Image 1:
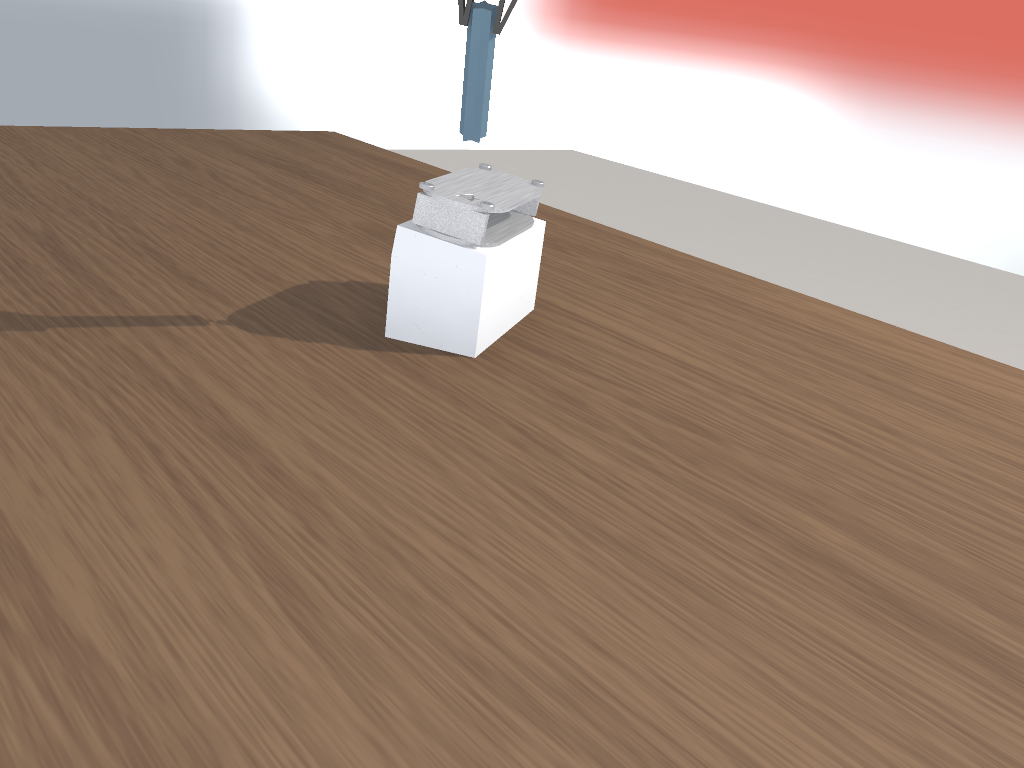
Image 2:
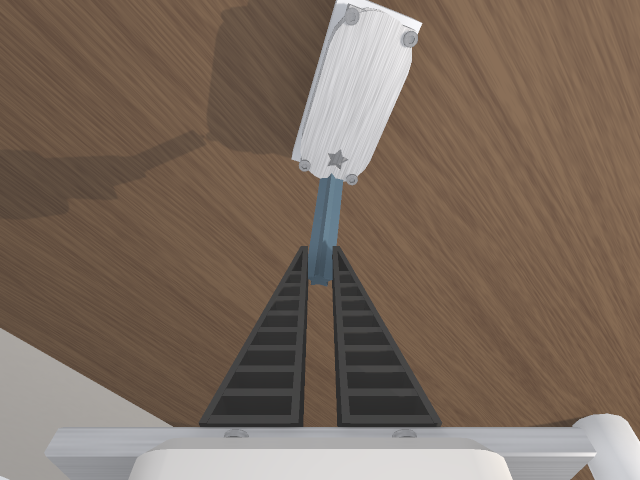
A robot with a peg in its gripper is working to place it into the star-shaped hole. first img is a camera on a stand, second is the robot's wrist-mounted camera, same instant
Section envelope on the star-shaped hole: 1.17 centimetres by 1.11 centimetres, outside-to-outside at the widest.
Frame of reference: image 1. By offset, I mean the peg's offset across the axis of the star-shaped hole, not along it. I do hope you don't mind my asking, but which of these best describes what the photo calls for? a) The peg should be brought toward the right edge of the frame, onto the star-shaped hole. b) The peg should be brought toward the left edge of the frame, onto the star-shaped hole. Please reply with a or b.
a
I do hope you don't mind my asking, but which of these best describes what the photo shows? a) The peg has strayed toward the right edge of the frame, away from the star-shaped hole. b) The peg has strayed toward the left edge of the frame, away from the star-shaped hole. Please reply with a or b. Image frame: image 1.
b
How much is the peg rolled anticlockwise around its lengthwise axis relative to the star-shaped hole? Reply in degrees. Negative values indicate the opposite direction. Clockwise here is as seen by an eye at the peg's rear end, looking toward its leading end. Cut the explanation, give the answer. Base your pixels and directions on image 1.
+18
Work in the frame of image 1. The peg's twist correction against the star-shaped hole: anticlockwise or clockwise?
The twist correction is clockwise.
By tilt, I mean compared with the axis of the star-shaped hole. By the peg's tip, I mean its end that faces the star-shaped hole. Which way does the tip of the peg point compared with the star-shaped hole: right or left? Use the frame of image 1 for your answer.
Right
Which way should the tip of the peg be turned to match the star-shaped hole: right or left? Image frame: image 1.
Left
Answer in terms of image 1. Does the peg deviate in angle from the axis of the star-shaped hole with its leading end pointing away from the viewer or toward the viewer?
away
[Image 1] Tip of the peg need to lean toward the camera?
Yes
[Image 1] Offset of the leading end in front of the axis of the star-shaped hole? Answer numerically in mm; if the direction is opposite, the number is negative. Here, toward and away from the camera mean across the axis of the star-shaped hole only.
0.0
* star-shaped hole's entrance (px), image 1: (467, 196)
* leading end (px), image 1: (472, 137)
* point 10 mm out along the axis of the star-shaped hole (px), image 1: (472, 173)
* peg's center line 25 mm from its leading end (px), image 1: (477, 79)
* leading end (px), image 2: (331, 181)
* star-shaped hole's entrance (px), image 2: (336, 159)
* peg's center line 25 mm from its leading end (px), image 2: (326, 222)
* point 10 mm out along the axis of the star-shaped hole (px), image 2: (337, 168)
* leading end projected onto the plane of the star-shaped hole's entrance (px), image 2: (330, 160)
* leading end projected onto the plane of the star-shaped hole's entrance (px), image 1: (459, 194)
